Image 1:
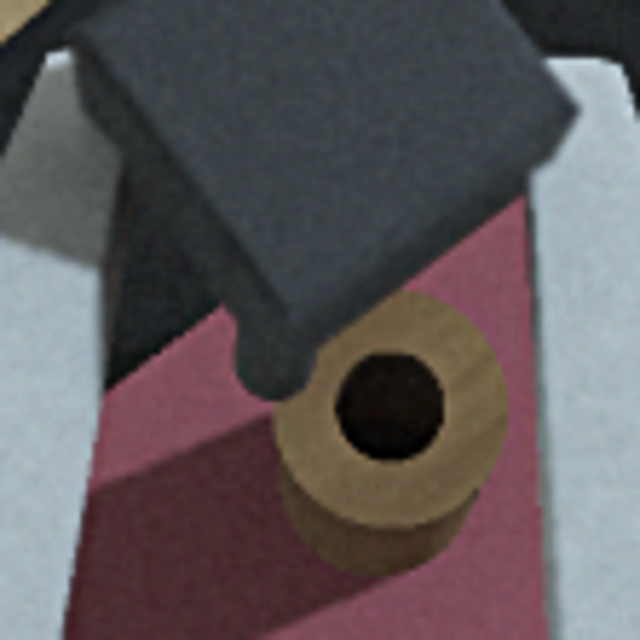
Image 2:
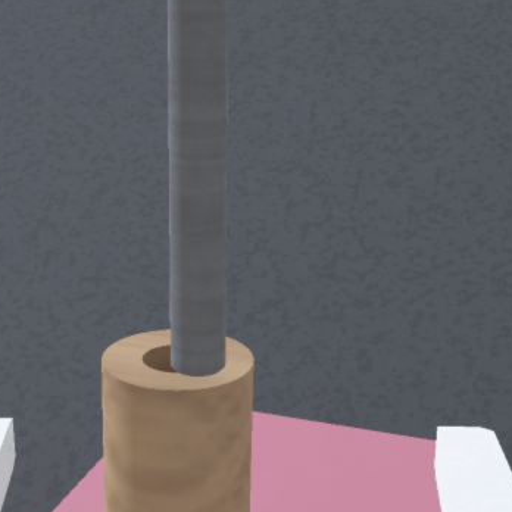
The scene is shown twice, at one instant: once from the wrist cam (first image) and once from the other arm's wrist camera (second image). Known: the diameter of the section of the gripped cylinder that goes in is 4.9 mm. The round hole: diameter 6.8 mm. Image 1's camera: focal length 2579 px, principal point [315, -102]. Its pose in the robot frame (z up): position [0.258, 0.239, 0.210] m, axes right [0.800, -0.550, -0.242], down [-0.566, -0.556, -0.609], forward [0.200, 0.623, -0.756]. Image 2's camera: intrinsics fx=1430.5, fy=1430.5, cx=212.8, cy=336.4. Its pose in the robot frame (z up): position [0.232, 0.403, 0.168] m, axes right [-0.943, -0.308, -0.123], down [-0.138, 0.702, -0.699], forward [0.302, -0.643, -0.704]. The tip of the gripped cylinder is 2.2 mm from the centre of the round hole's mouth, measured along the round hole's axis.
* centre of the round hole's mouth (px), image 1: [390, 406]
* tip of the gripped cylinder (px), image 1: [274, 361]
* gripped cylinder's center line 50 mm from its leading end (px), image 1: [304, 185]
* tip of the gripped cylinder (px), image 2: [198, 368]
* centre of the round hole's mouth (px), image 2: [177, 358]
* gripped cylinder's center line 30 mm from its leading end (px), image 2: [197, 30]
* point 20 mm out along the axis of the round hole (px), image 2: [178, 154]
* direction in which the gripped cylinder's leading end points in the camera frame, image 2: [0.00, 0.94, 0.35]
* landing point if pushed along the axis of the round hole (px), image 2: [197, 390]
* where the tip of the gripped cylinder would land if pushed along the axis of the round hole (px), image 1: [274, 367]
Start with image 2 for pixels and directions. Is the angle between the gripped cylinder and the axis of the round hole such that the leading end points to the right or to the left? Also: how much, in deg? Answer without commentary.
right, 0.5°
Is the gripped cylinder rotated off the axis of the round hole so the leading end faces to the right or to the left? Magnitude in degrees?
right, 0.5°
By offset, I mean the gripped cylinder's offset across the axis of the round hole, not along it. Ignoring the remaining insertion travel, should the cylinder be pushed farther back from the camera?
Yes.
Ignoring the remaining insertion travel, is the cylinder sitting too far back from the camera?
No.
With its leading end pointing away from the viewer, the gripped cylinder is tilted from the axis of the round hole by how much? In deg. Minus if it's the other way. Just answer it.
-2.4
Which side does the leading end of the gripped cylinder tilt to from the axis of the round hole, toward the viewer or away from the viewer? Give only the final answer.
toward
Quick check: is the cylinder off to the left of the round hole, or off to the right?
It's off to the right.
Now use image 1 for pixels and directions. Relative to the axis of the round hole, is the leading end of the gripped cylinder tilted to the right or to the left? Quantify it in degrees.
left, 2.3°
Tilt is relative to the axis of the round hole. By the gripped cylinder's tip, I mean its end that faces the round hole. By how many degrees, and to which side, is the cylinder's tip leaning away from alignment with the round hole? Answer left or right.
2.3 degrees, left
